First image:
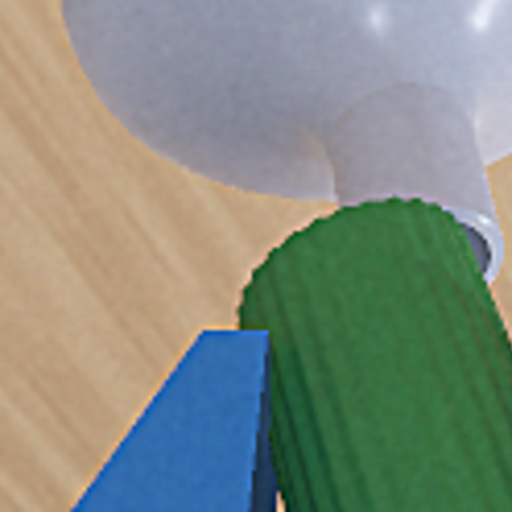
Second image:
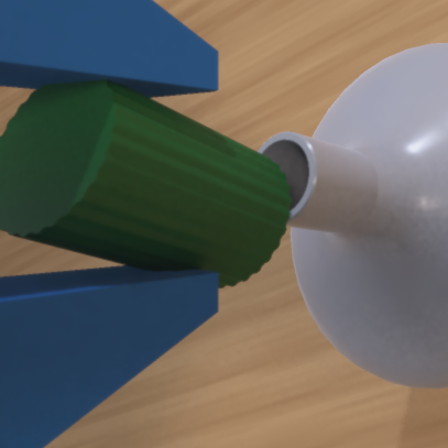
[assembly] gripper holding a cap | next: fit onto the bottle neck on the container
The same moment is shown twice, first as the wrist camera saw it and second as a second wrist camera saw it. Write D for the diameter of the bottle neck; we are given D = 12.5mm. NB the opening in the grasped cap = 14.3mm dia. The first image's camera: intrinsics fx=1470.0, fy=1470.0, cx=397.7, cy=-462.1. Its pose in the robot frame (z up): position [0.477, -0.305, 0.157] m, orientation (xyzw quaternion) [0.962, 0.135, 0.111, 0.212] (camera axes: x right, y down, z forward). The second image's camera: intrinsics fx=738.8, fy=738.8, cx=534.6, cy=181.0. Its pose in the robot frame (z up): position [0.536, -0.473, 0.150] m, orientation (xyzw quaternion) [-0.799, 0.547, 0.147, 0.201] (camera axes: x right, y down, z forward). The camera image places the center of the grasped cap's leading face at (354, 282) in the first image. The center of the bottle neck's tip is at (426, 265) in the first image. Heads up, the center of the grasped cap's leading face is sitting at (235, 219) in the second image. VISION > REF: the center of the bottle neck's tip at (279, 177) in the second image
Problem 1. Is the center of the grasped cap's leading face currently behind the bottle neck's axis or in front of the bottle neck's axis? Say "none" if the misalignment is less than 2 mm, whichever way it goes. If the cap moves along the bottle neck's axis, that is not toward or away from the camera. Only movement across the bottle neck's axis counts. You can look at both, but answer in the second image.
Behind
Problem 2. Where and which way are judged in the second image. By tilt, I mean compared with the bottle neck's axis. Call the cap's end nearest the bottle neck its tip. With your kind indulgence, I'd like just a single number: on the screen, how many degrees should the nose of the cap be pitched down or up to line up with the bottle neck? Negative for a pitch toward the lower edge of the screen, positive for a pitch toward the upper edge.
+10.0°
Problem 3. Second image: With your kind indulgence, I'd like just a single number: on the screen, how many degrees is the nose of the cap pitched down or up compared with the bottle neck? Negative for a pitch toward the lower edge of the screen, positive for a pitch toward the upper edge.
-10.0°
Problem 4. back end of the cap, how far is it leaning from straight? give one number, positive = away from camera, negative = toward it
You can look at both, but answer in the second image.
-1.8°
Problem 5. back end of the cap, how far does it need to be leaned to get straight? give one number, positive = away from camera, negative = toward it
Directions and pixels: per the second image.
+1.8°
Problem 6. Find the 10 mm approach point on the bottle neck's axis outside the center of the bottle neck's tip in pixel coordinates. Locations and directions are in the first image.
(450, 386)
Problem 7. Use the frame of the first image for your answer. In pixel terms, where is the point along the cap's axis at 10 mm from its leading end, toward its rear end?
(397, 410)
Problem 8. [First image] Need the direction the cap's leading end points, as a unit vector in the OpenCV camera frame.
[-0.32, -0.46, 0.83]
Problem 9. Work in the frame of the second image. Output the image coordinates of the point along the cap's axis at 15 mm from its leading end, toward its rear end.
(136, 182)
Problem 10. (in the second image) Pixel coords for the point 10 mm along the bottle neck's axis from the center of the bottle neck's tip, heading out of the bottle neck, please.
(217, 163)
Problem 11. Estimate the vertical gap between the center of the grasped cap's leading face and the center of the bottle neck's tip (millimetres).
3.2 mm
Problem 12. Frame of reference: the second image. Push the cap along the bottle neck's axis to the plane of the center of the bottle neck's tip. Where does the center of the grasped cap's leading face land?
(254, 222)
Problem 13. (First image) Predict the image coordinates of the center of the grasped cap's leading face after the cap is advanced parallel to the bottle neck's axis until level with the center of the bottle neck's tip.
(348, 245)
